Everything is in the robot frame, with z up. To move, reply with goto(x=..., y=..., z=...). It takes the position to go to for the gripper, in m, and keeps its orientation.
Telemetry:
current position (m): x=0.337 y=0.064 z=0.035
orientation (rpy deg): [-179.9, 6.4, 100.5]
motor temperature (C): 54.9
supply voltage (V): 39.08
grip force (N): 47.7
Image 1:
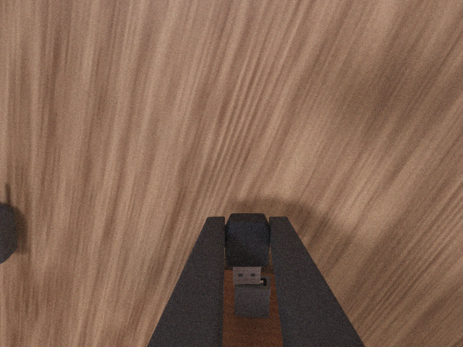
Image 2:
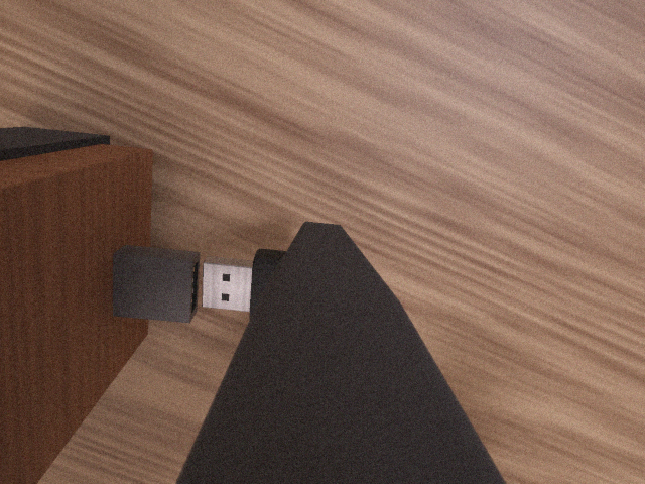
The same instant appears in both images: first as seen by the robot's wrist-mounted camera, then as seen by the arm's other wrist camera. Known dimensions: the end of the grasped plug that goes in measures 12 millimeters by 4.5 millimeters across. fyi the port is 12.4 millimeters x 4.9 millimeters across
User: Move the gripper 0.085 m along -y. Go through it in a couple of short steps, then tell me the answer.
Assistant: Now at x=0.337 y=0.064 z=0.035
Move by x=0.000 y=-0.085 z=0.000
x: 0.337 + 0.000 = 0.337
y: 0.064 - 0.085 = -0.021
z: 0.035 + 0.000 = 0.035
Answer: goto(x=0.337, y=-0.021, z=0.035)
